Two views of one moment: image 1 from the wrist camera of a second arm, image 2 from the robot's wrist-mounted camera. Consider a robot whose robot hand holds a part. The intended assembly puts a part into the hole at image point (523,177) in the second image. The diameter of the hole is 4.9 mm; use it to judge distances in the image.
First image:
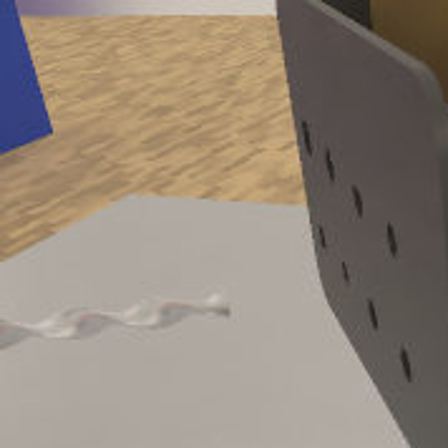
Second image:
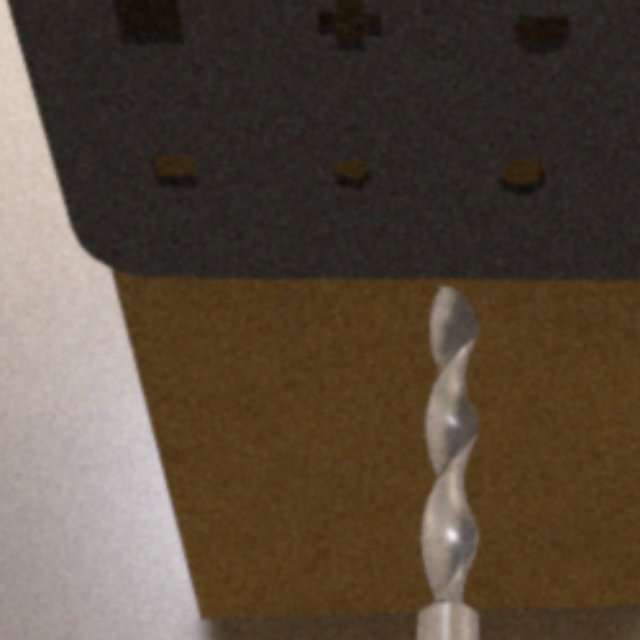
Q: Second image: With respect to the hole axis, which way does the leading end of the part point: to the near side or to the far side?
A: far side

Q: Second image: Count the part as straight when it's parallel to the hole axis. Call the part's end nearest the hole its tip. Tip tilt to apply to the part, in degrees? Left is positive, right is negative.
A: +4°

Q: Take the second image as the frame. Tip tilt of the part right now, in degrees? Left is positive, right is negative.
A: -4°

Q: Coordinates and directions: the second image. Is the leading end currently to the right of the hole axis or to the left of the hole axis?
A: left

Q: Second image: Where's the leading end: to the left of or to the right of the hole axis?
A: left

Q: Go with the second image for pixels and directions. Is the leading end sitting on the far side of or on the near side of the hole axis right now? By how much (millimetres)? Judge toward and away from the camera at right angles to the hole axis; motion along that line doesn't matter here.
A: near side, 3.7 mm

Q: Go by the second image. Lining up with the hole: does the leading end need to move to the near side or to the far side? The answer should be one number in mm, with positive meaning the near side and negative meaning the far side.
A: -3.7
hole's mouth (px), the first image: [372, 314]
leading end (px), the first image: [228, 303]
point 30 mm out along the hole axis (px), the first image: [167, 356]
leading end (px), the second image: [455, 301]
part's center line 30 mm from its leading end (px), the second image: [449, 578]
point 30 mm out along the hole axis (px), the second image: [553, 403]
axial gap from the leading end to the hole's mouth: 19.8 mm
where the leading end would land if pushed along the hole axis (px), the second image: [443, 157]
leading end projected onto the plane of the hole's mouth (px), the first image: [357, 278]
